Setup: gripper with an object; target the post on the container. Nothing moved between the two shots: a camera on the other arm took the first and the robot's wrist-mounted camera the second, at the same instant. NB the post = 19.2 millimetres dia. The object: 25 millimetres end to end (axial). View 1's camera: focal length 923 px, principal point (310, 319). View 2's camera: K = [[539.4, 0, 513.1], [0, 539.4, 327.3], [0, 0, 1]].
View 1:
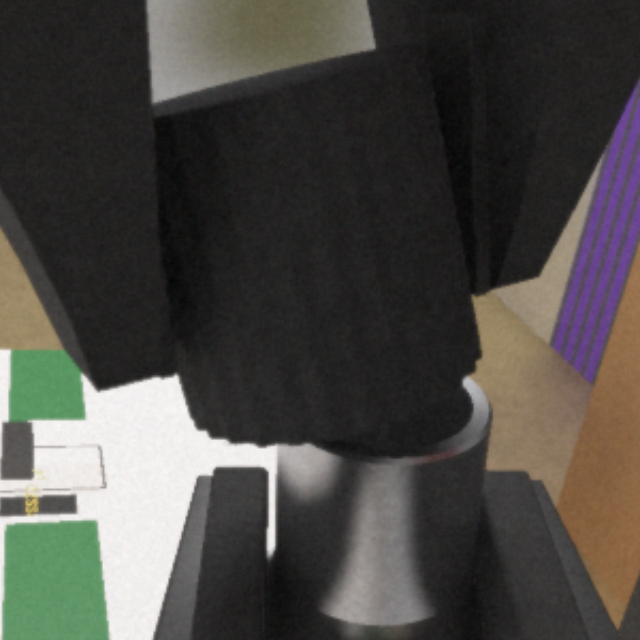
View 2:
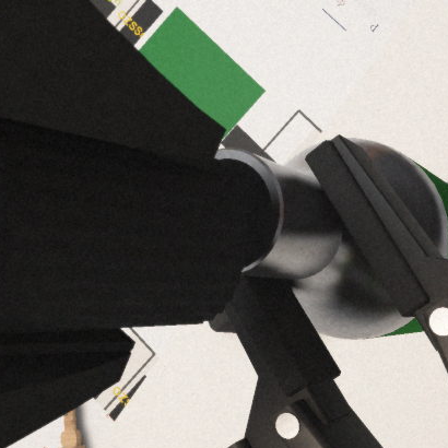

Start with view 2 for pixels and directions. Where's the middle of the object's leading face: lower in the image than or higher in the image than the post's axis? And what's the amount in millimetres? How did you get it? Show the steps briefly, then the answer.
Leading end at (192, 238), post at (226, 210)
Gap along the axis ≈ 3.8 mm
Pushed straight on, it lands at (211, 241)
Its miss has a component of 33.3 px down in the image
Scale that way ≈ 6.55 px/mm
Offset = 33.3 / 6.55 = 5.1 mm
Answer: Lower, 5.1 mm
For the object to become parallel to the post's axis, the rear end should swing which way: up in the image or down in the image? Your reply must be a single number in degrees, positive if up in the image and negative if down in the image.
4
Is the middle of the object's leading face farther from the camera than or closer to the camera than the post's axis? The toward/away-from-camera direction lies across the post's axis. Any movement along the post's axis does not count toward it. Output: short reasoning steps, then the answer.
View 2: leading end at (192, 238), post at (226, 210)
View 1: leading end at (333, 374), post at (384, 398)
Let g be the gap along the axis, d the offset away from view 2's camera, and s the offset downward in view 2
s ≈ 5.1 mm
In view 2 it looks 3.6 mm out along the axis: 0.65 g + 0.76 d - 0.03 s = 3.6
In view 1 it looks -4.4 mm across the axis (right is positive): -0.8 d - 0.6 s = -4.4
Solving: g = 3.8 mm, d = 1.7 mm
Answer: Farther
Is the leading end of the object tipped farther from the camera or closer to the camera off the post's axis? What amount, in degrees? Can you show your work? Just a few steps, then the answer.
If it were straight, the object would be seen about 43° from end-on
It's seen about 59° from end-on
Its rear end leans 59 - 43 = 16° farther from the camera, so its leading end points closer to the camera
Answer: Closer, 16°
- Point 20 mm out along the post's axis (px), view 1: (400, 183)
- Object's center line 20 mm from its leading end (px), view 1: (277, 143)
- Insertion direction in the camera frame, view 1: [-0.03, 0.90, 0.44]
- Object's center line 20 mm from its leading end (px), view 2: (17, 223)
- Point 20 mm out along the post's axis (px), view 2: (101, 181)
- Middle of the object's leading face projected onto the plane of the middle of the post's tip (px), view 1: (332, 412)
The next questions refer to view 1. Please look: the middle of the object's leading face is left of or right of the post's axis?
Left
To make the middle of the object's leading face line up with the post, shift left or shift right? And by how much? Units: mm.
Right, 4.5 mm
